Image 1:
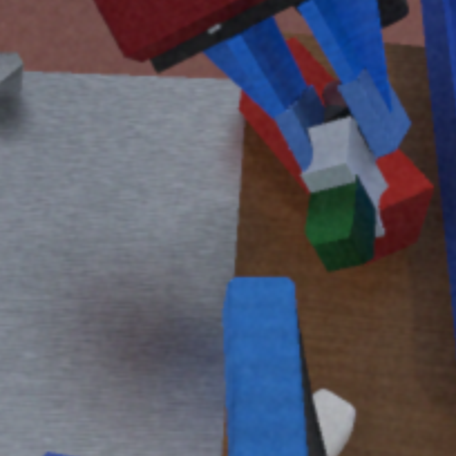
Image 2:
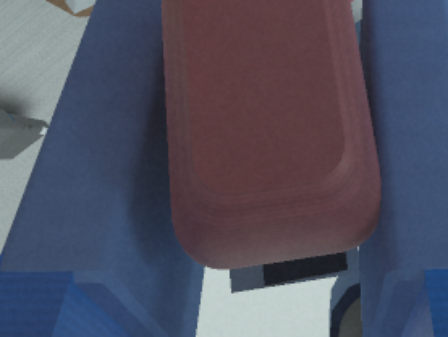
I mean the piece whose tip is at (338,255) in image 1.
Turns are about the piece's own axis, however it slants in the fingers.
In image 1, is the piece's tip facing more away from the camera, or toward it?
toward
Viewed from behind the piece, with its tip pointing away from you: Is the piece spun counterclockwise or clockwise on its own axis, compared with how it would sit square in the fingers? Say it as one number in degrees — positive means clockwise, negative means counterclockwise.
-8
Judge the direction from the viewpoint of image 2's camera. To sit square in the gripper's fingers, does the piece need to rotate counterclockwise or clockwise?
clockwise
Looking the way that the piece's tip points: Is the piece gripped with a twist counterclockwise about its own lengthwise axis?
yes
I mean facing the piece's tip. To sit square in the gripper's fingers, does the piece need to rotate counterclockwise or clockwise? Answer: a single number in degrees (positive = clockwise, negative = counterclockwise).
-8
